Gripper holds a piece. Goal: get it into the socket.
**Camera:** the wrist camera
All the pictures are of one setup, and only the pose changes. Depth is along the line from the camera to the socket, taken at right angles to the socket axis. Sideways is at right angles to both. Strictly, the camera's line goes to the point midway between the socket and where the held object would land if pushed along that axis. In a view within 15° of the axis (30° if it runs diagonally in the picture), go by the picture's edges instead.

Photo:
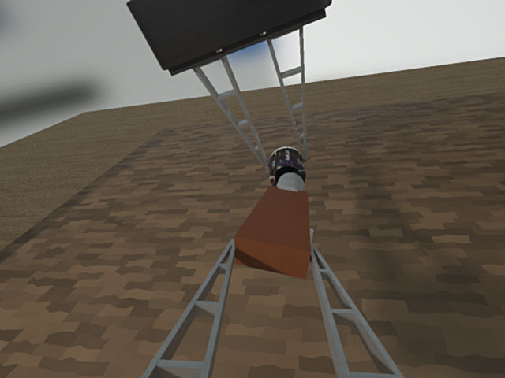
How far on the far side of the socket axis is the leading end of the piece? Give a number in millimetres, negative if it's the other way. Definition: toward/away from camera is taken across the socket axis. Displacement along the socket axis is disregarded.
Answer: 0.8

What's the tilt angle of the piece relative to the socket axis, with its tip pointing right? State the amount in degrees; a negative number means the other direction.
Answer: 11
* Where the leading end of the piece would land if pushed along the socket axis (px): (291, 177)

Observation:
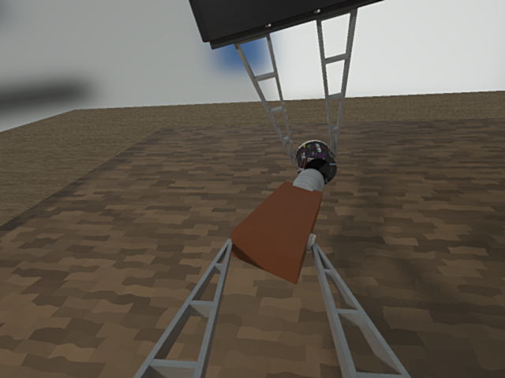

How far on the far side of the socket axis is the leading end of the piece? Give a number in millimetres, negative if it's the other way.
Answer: 1.7

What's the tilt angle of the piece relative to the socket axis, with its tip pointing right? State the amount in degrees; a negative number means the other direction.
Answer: 25
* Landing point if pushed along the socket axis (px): (311, 173)

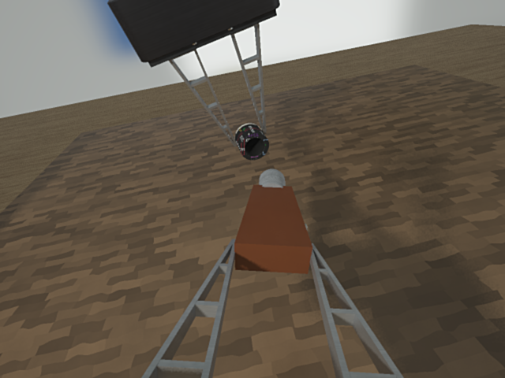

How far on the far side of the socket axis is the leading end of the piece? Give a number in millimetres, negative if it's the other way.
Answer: -7.3

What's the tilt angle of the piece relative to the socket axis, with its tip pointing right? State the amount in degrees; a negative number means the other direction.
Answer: 15
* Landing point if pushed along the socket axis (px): (251, 143)

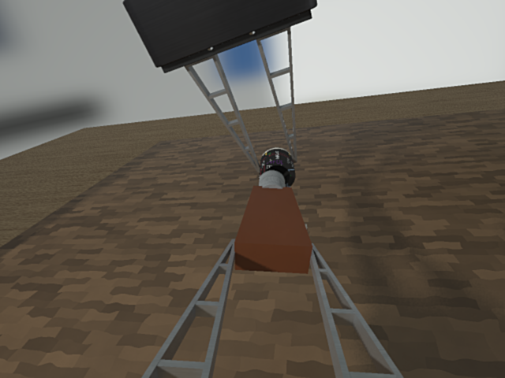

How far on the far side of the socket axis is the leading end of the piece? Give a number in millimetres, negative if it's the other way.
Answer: -1.4

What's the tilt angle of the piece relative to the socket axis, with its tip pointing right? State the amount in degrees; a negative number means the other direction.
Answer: 0
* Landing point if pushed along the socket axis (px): (271, 175)

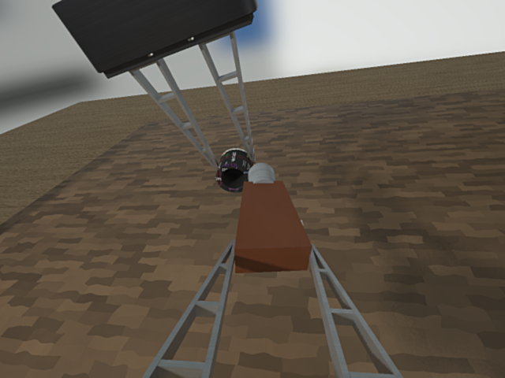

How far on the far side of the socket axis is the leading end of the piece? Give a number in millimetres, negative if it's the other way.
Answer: -16.5

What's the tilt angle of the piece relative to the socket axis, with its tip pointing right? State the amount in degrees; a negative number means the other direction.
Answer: -6
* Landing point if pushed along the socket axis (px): (260, 168)

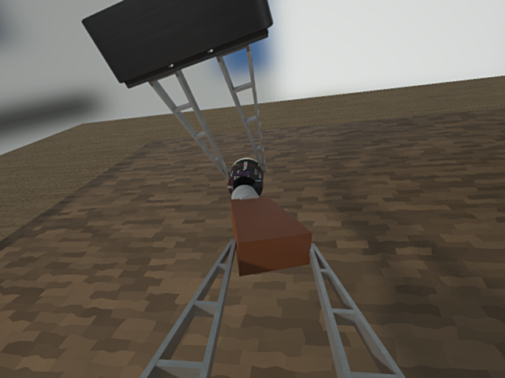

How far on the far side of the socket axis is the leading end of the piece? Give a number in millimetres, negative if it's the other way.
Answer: 2.3

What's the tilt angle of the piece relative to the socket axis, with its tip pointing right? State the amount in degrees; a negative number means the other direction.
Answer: -15
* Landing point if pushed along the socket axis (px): (243, 188)

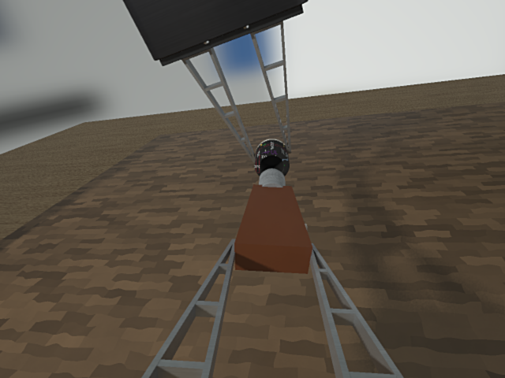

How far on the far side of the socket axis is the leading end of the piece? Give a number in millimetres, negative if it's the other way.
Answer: 0.2

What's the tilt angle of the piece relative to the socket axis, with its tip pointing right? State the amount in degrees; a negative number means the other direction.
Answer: 0
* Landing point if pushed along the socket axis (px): (271, 166)

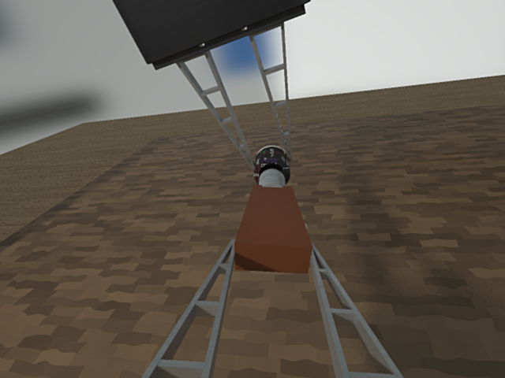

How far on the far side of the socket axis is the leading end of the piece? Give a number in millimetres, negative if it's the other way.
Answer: 0.0

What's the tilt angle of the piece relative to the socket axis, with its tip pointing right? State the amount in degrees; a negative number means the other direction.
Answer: 0
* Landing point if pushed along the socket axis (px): (271, 174)
